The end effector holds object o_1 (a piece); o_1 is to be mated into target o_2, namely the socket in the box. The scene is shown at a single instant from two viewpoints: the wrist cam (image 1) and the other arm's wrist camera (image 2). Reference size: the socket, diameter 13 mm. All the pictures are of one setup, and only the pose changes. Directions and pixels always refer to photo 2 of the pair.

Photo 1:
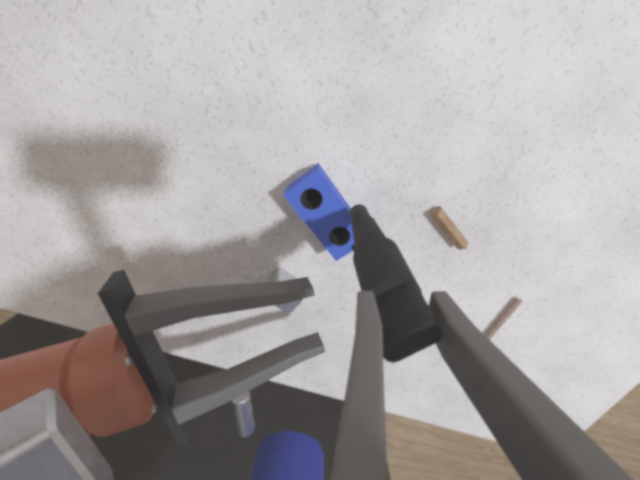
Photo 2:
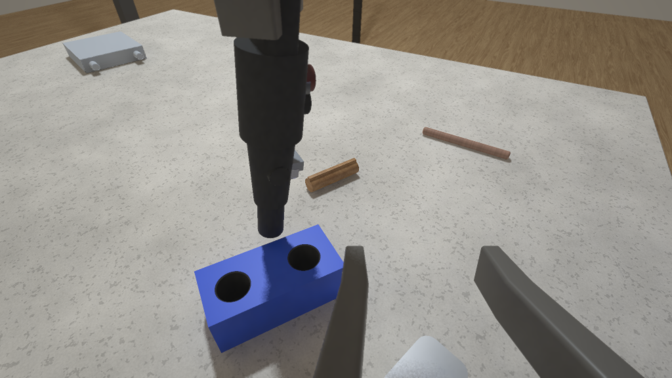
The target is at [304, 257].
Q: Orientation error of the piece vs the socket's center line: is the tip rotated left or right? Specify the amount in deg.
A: left, 7°
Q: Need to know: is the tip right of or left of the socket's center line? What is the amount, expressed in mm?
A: left, 12.6 mm
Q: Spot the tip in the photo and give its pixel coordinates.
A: [270, 229]

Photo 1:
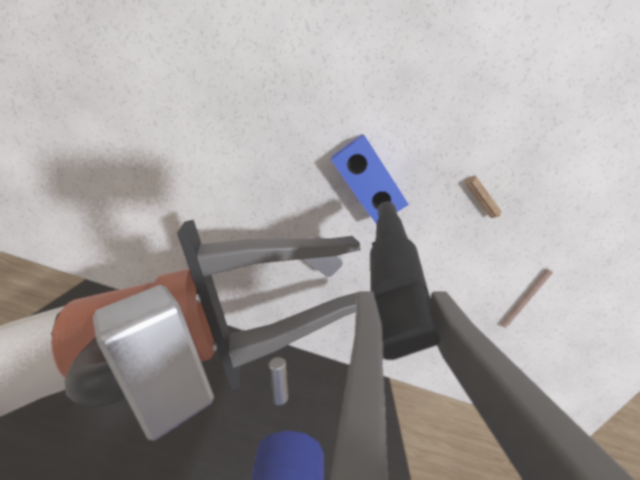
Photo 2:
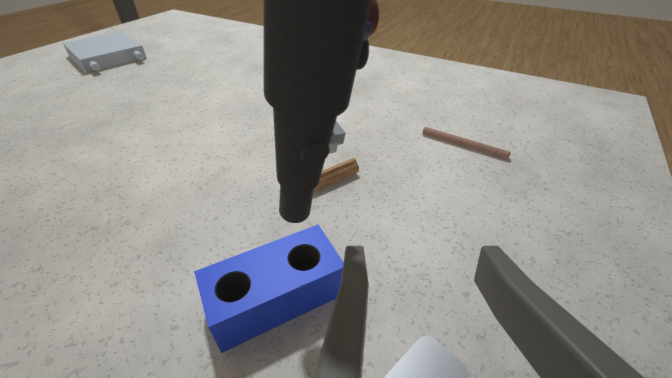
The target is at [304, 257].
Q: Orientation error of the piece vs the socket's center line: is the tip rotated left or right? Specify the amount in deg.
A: left, 7°
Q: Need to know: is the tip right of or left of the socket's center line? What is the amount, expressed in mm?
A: left, 2.1 mm
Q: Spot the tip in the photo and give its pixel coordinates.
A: [294, 211]

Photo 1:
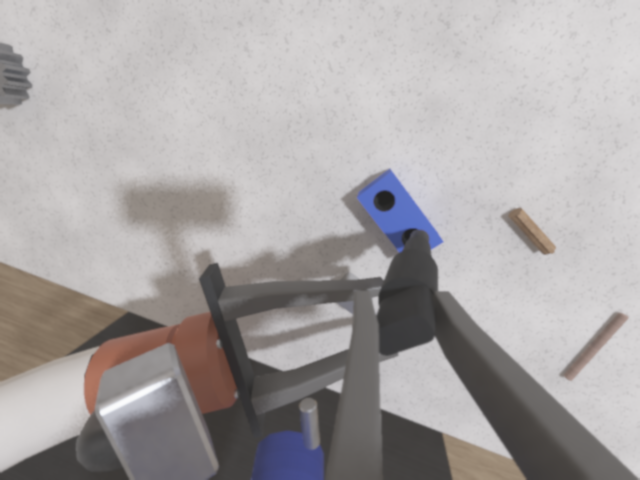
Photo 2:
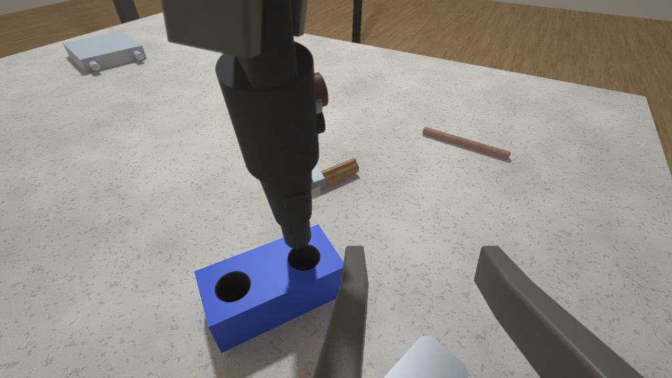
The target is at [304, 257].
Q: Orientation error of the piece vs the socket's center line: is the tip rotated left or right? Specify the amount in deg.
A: right, 2°
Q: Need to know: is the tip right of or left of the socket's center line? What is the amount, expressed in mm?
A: left, 1.9 mm
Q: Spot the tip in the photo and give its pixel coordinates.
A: [297, 237]

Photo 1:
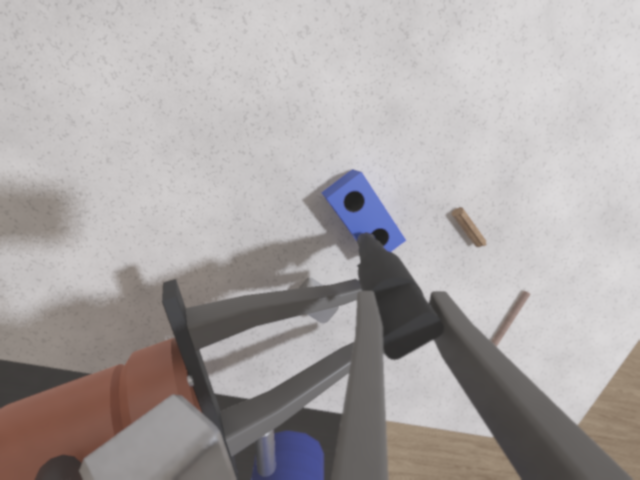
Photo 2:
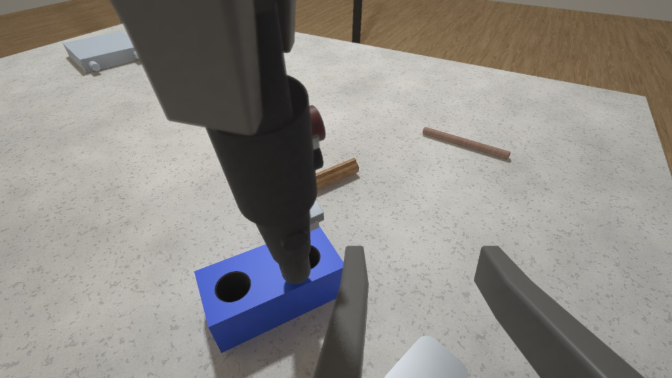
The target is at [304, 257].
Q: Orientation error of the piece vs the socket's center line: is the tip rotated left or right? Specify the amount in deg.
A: right, 3°
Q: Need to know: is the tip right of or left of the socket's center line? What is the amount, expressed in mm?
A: left, 3.7 mm
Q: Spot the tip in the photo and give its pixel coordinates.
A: [296, 270]

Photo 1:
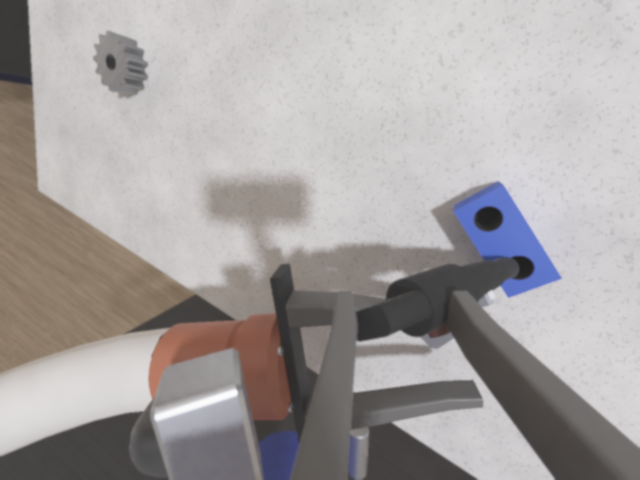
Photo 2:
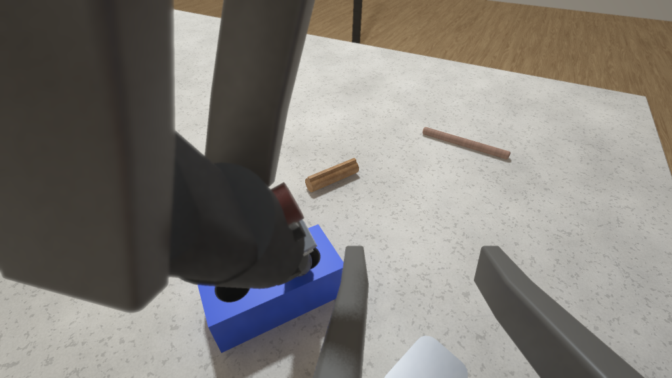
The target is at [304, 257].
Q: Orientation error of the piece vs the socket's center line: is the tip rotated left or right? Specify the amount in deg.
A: right, 10°
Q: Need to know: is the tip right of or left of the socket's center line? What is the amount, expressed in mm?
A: left, 2.6 mm
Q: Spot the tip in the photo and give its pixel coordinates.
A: [298, 262]

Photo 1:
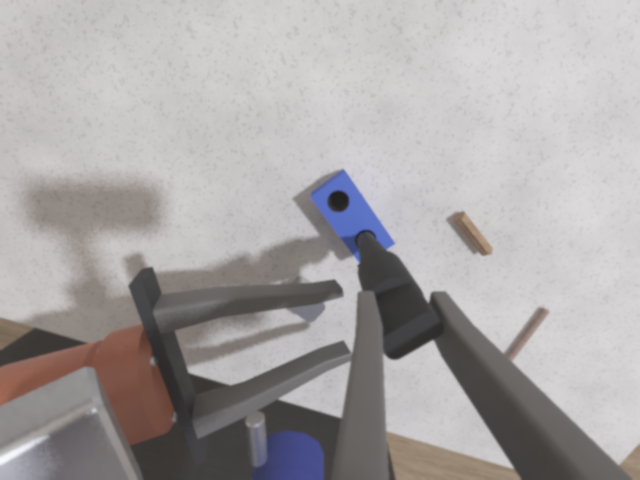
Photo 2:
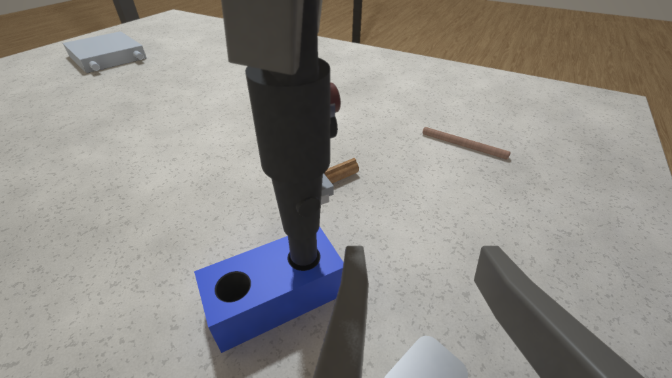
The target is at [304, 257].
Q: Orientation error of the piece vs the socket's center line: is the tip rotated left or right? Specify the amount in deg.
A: 0°
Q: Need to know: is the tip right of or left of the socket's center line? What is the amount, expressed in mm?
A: 0.0 mm
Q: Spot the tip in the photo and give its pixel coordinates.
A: [303, 254]
